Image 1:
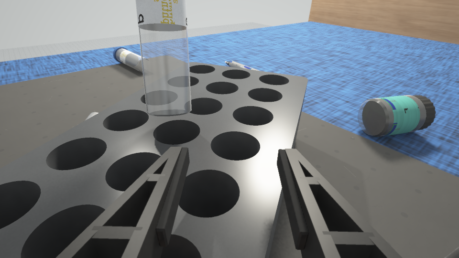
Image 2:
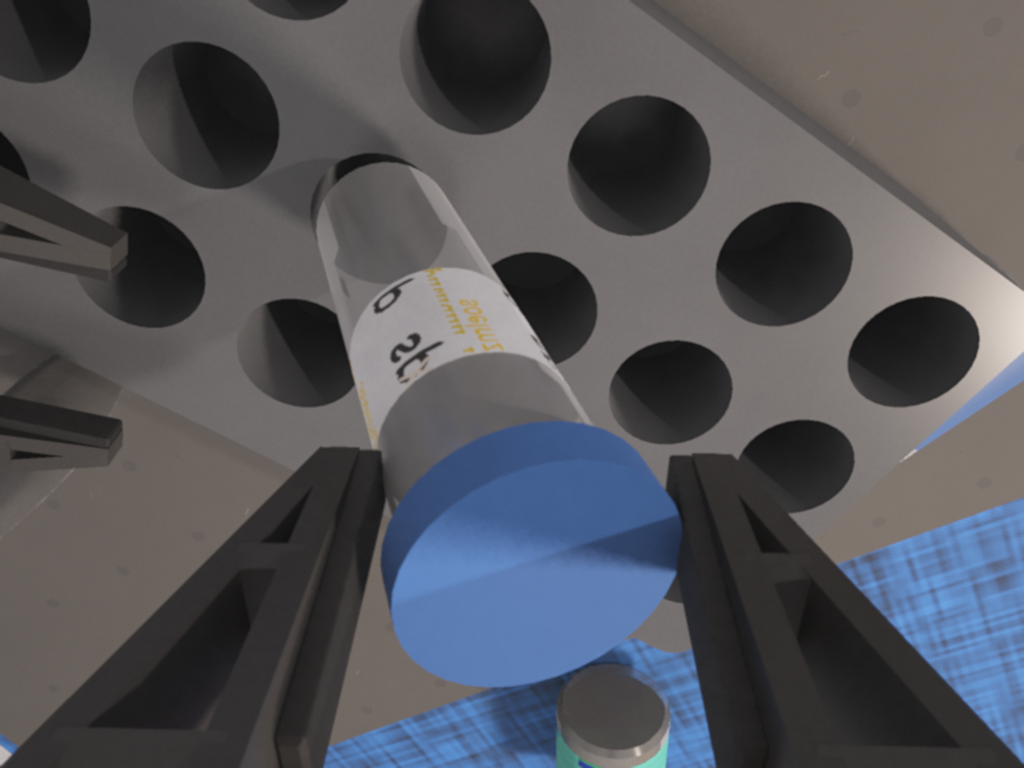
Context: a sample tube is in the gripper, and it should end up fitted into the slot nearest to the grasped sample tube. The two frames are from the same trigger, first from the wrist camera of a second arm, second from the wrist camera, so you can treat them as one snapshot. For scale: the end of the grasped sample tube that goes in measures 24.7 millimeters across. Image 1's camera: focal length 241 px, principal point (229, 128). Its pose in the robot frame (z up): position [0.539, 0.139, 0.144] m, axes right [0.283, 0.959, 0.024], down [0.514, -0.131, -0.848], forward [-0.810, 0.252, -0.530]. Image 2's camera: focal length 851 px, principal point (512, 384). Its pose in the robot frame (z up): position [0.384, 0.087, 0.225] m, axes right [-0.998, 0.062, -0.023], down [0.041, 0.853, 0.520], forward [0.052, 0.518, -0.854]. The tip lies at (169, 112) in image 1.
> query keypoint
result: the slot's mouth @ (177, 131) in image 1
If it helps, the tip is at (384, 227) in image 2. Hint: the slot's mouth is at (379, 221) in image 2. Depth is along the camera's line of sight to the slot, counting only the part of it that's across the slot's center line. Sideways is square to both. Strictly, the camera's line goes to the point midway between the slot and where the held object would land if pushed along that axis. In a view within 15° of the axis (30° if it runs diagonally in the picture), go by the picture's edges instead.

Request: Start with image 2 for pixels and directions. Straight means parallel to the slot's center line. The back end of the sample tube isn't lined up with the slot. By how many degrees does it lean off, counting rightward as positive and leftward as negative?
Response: +17°

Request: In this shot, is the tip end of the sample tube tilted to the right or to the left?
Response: It's tilted to the left.

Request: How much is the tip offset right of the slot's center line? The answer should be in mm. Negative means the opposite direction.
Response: 1.5

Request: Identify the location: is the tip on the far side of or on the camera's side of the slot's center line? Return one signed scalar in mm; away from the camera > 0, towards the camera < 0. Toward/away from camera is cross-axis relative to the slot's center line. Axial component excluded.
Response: -4.0

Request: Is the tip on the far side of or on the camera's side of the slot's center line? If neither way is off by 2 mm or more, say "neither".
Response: Camera's side
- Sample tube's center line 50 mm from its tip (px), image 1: (162, 17)
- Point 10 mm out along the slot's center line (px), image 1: (175, 116)
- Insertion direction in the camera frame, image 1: [-0.02, 0.85, 0.53]
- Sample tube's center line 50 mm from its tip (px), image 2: (447, 366)
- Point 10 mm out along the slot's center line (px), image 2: (370, 240)
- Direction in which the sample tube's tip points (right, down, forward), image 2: [-0.29, -0.53, 0.80]
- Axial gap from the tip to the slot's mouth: 10.9 mm
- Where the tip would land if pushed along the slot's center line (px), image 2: (393, 206)
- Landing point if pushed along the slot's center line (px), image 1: (171, 129)

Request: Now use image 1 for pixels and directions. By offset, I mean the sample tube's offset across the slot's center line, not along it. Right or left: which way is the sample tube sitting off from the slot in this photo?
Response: left

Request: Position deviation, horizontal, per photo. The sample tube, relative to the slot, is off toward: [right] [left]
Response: Left
